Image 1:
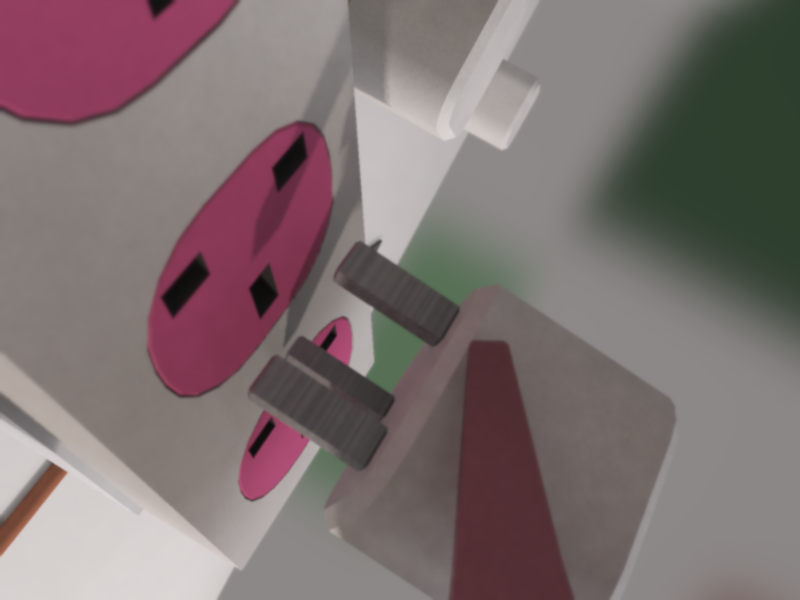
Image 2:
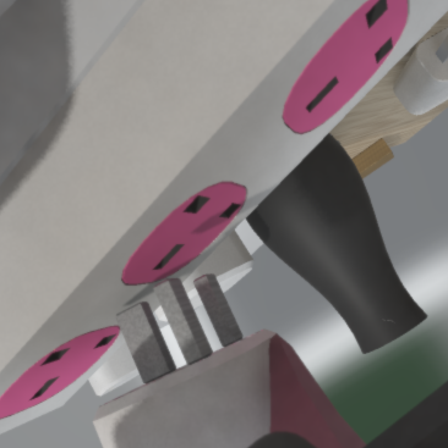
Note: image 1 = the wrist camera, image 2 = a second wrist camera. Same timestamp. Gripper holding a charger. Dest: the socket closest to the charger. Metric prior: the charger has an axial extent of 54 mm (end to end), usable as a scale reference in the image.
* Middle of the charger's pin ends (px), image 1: (295,336)
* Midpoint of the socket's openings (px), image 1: (255,263)
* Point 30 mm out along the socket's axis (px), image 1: (450,358)
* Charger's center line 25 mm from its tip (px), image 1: (429,424)
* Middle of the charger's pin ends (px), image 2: (154,295)
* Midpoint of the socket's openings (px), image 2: (188,235)
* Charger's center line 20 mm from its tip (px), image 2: (187,370)
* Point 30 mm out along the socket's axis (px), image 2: (272,329)
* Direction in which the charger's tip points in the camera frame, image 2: [-0.42, -0.90, 0.16]
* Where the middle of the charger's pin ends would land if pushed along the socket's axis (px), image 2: (144,282)
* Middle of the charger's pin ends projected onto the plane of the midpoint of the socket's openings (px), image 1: (272,324)
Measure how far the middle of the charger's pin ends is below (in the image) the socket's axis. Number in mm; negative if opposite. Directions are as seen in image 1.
6.9
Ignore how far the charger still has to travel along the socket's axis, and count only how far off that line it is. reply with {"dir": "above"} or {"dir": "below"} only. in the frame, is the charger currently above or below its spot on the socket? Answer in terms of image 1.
{"dir": "below"}
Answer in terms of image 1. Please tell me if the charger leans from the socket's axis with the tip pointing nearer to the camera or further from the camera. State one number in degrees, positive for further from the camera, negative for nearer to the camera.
-16
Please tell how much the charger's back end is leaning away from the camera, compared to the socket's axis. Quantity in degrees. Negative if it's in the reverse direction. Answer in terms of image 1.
16
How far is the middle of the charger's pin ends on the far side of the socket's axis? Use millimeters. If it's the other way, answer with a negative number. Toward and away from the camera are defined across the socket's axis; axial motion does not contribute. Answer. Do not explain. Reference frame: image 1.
15.2
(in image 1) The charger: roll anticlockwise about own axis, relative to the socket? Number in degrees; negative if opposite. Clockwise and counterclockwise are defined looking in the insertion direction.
0
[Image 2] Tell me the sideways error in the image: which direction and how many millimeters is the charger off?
Left, 15.7 mm
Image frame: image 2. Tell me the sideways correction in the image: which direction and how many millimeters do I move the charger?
Right, 15.7 mm
